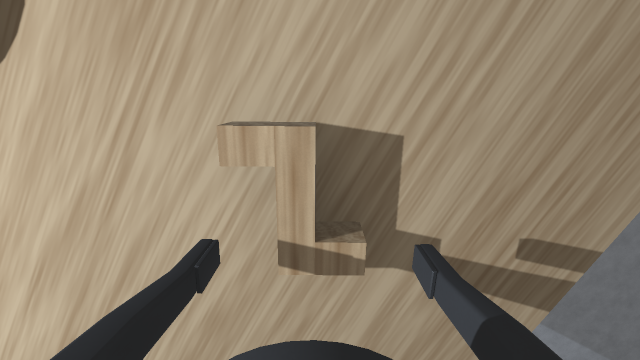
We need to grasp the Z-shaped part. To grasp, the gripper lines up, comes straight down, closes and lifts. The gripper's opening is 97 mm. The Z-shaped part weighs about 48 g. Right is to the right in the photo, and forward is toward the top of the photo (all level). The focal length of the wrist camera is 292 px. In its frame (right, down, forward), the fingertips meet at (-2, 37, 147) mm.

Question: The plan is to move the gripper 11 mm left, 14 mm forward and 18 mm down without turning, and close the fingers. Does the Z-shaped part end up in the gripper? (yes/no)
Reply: yes

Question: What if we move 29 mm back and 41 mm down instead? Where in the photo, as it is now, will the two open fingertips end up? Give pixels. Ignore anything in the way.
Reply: (244, 260) and (390, 263)

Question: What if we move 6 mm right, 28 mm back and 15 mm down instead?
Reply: (243, 282) and (411, 286)

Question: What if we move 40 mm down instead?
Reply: (240, 219) and (393, 223)
